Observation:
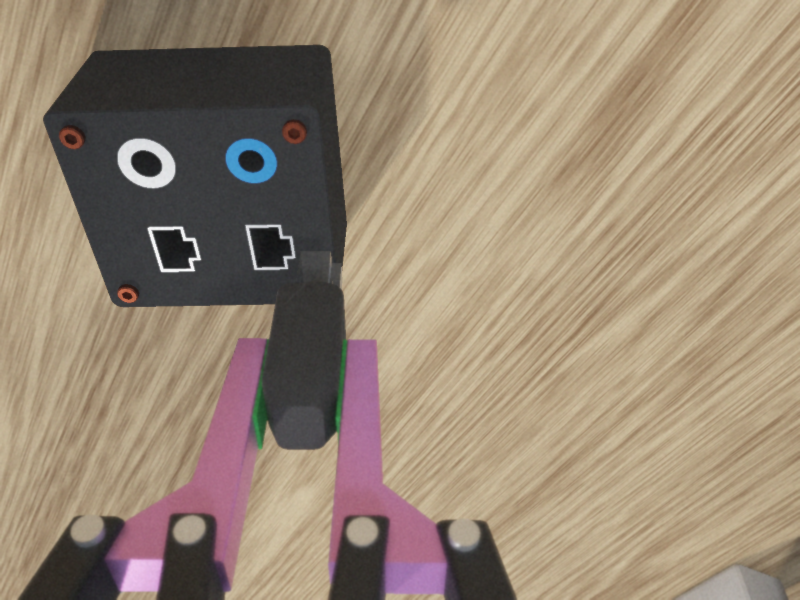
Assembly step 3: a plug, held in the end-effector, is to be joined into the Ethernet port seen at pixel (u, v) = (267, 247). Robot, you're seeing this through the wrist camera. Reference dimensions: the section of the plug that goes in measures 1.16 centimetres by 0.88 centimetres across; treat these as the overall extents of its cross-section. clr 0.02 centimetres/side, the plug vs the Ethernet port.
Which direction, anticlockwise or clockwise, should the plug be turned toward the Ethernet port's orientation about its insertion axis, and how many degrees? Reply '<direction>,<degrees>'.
anticlockwise,2

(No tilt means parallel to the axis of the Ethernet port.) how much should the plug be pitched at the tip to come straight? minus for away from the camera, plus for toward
+2°

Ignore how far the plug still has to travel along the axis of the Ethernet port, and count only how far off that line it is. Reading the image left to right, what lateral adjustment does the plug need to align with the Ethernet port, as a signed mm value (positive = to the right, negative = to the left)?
-12.3 mm

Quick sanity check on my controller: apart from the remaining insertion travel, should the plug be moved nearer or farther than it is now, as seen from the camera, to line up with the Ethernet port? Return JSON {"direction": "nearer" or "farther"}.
{"direction": "farther"}
